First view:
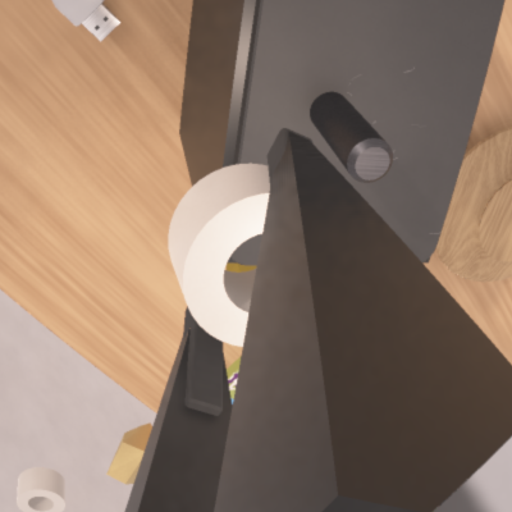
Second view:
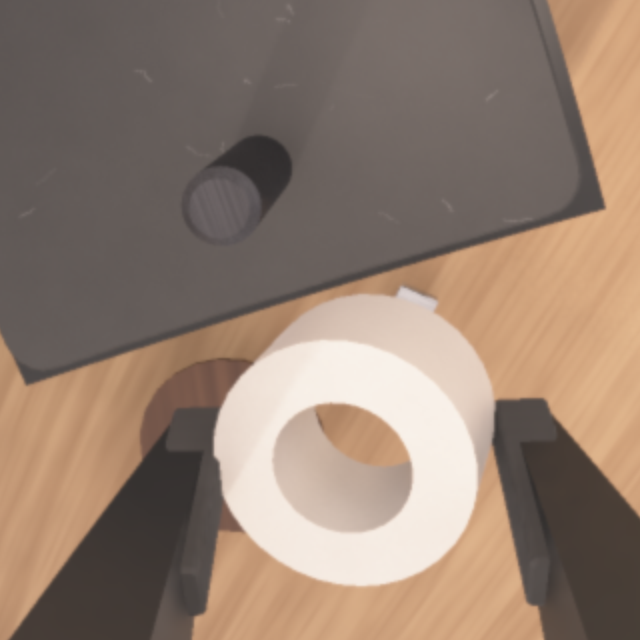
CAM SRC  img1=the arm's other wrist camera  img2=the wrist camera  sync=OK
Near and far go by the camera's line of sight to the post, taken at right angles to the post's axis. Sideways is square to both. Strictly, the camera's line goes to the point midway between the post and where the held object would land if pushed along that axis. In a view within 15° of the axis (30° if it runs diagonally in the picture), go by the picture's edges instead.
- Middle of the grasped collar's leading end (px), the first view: (243, 235)
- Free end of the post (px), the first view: (372, 163)
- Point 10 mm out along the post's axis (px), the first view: (388, 183)
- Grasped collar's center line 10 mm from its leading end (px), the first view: (255, 254)
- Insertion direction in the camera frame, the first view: [-0.20, -0.51, 0.84]
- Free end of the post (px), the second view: (218, 208)
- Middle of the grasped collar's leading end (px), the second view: (376, 408)
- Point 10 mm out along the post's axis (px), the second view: (203, 224)
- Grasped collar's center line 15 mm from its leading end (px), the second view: (349, 455)
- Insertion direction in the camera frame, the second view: [0.05, -0.40, 0.92]
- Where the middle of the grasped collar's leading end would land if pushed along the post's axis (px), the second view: (380, 380)
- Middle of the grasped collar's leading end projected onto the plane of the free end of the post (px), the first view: (234, 211)
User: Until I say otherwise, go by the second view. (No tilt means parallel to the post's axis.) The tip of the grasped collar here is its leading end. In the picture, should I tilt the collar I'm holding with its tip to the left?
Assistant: Yes
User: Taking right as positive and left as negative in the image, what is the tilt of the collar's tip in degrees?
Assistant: 9°
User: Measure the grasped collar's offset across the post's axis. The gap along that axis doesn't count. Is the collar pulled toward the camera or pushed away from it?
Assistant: pushed
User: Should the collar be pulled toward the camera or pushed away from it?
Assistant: pulled
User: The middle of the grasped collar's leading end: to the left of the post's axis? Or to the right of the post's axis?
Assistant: Right
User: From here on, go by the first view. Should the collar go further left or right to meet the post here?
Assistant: right
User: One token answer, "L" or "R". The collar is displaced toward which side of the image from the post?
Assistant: L
